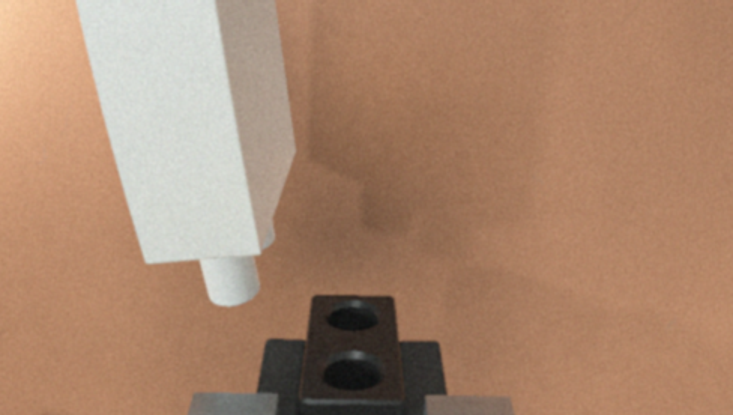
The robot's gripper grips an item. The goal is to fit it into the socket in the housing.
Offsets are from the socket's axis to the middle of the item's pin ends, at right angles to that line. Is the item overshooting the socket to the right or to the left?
left
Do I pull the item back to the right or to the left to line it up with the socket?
right
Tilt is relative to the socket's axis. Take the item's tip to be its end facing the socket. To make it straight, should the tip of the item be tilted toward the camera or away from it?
The tip should be tilted 5° toward the camera.
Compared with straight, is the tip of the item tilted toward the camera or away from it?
The tip is tilted 5° away from the camera.
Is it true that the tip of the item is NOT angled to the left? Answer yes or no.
yes
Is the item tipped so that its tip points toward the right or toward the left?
Its tip points toward the right.
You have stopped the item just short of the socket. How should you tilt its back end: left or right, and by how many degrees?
Right, 6°
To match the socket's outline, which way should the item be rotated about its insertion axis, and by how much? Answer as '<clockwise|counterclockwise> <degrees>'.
counterclockwise 3
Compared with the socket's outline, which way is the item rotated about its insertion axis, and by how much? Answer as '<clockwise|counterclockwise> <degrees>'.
clockwise 3
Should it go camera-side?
Yes.
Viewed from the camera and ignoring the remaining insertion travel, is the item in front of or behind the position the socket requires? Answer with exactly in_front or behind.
behind
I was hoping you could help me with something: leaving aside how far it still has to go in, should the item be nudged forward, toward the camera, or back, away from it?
forward
